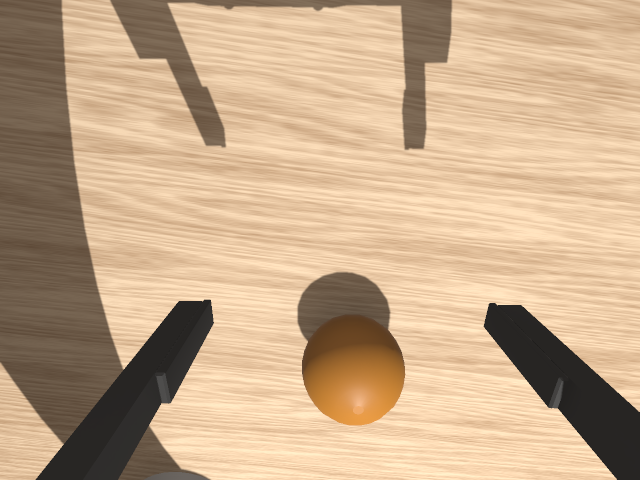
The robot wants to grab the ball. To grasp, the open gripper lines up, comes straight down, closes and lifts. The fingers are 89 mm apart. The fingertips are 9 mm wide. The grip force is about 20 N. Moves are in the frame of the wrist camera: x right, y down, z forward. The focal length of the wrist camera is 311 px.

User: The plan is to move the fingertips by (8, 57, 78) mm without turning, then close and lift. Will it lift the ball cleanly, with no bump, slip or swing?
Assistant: Yes

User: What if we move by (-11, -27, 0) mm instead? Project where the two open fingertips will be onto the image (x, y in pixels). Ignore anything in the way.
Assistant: (178, 229) and (451, 232)

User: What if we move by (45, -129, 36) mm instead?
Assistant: (342, 1) and (542, 3)

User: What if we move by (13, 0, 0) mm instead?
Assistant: (253, 311) and (525, 314)

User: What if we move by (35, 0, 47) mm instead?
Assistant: (320, 288) and (507, 290)
